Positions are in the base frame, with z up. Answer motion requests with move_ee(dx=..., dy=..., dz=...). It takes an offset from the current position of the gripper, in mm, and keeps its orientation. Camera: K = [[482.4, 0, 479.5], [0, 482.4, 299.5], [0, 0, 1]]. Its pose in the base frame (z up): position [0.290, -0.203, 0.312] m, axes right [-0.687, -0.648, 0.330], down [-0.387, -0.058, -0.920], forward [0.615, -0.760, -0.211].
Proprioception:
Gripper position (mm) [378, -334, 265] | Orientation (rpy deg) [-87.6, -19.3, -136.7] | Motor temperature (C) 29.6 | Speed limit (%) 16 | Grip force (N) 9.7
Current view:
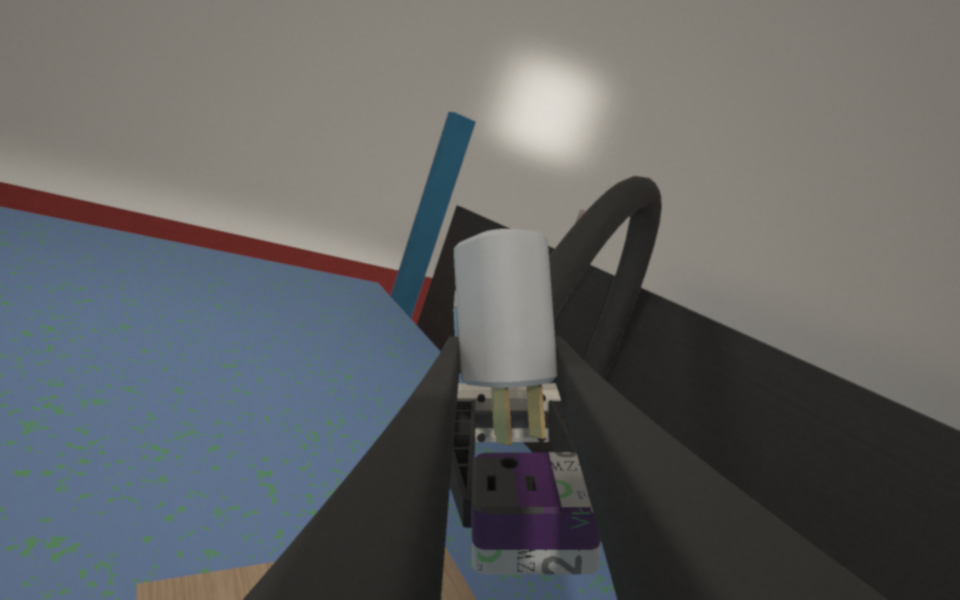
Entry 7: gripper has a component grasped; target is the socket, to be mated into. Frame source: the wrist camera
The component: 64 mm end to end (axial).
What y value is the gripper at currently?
-334
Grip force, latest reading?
9.7 N
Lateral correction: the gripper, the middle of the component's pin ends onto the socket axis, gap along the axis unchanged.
move_ee(dx=4, dy=-4, dz=0)
